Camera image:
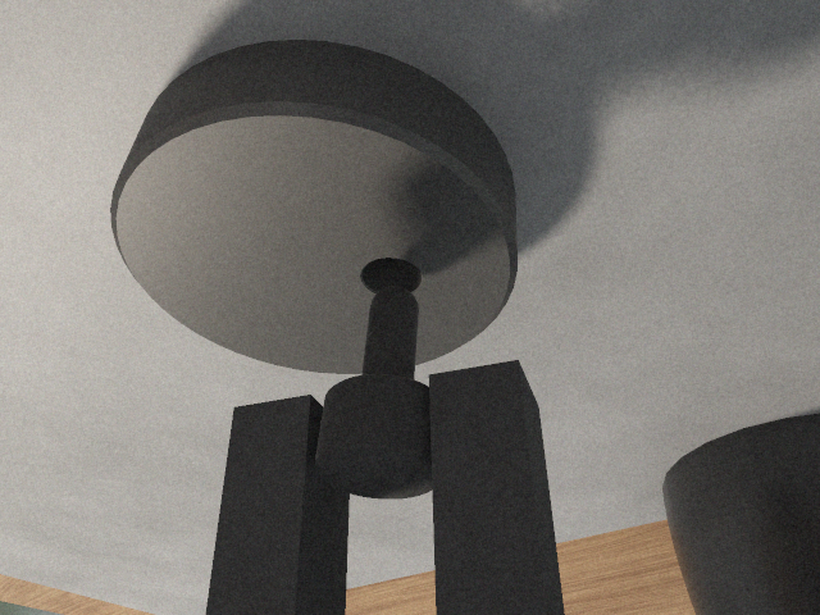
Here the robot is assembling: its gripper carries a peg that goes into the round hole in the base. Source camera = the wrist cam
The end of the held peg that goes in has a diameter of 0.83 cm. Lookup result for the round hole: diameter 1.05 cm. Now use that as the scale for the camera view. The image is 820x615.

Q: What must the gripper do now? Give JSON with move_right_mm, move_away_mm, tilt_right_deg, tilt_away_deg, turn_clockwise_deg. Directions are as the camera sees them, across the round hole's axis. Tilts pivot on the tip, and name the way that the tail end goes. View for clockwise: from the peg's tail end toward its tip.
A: {"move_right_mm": -1.0, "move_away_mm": 0.4, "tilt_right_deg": 0, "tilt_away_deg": 0, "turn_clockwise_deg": 0}
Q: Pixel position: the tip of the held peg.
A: (396, 291)
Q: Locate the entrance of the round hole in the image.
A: (391, 278)
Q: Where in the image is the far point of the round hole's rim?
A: (390, 296)
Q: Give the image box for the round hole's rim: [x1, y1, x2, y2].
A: [362, 259, 421, 296]
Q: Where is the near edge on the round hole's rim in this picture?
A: (393, 259)
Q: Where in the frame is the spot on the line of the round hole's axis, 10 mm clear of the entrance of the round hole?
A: (386, 325)
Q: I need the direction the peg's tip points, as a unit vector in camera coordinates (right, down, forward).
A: [0.06, -0.80, 0.60]
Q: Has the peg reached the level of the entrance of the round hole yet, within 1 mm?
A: No
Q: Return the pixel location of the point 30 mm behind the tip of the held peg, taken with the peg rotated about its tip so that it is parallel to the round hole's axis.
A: (380, 452)
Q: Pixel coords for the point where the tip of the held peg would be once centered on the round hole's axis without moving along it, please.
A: (390, 292)
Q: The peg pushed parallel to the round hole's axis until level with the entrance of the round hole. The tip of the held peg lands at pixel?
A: (397, 277)
